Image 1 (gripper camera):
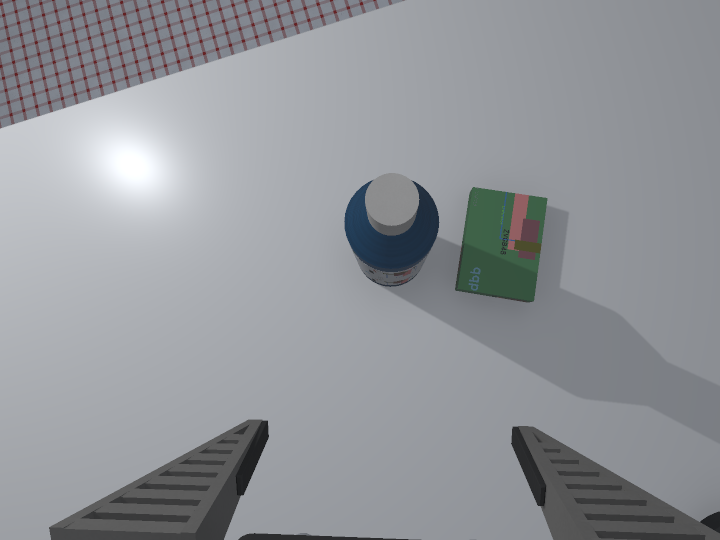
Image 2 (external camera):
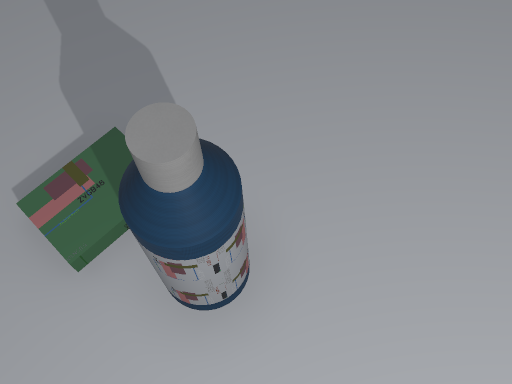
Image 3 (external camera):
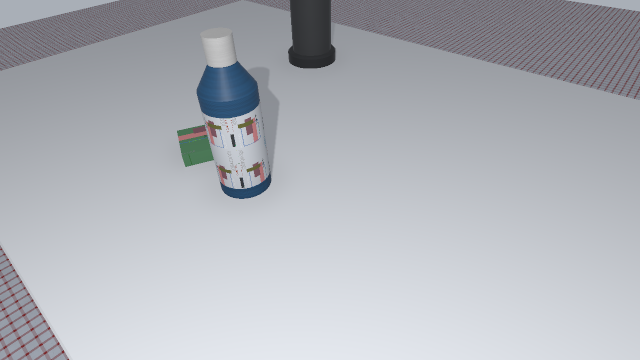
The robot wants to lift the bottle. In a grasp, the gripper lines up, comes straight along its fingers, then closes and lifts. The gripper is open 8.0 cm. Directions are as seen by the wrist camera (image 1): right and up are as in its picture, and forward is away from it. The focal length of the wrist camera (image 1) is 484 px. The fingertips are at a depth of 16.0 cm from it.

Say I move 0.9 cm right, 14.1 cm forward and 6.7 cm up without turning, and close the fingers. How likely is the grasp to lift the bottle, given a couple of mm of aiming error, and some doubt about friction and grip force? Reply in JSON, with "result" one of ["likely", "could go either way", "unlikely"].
{"result": "could go either way"}
